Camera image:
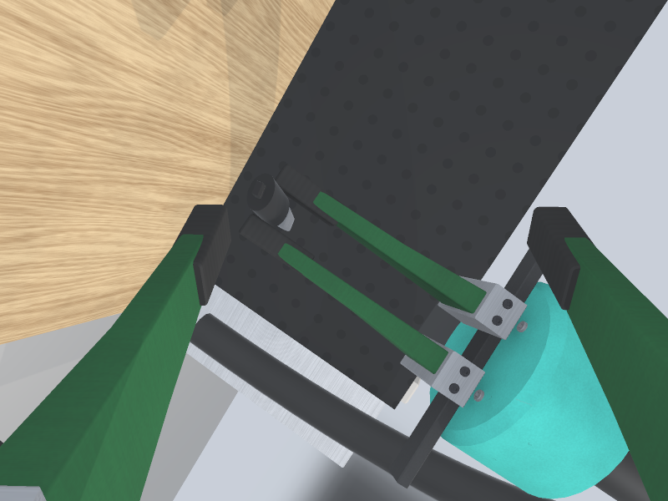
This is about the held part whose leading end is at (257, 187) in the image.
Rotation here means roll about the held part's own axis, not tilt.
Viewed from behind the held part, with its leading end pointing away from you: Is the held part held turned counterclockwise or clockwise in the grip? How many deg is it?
clockwise, 13°

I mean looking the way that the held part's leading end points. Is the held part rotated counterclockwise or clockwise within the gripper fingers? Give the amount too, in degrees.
clockwise, 13°

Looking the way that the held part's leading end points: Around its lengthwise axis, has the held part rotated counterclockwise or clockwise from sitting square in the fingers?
clockwise
